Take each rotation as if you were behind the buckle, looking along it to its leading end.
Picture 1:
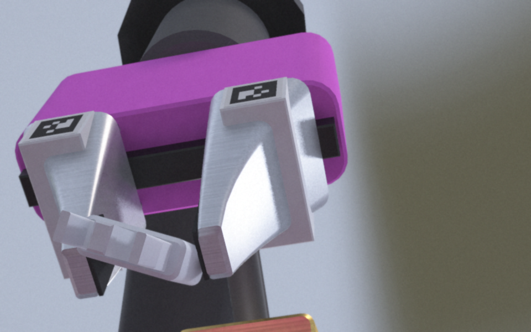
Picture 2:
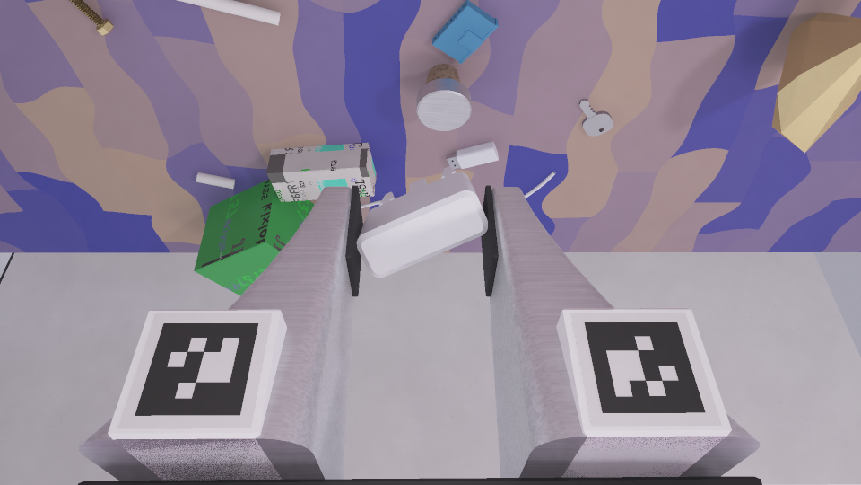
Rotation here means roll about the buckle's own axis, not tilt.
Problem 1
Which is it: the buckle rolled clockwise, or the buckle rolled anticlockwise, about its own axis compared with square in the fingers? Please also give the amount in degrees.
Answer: 24 degrees anticlockwise
